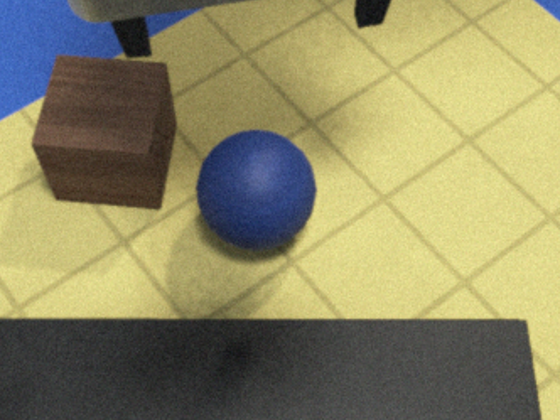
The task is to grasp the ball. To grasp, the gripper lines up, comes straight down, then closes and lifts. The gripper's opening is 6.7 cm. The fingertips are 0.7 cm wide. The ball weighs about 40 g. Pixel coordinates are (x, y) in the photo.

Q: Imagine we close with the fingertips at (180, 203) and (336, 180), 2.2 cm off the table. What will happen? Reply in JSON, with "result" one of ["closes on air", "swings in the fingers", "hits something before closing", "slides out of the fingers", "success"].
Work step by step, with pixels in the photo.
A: Way in: clear.
The fingers overlap it by 2.8 cm from their tips.
Width at the pads: 4.9 cm
Once gripped, the pads press on it head-on.
Weight: about 40 g
Center of mass: (256, 190), 0.1 cm horizontally from the middle of where it's gripped
The pads can hold that.
Answer: {"result": "success"}
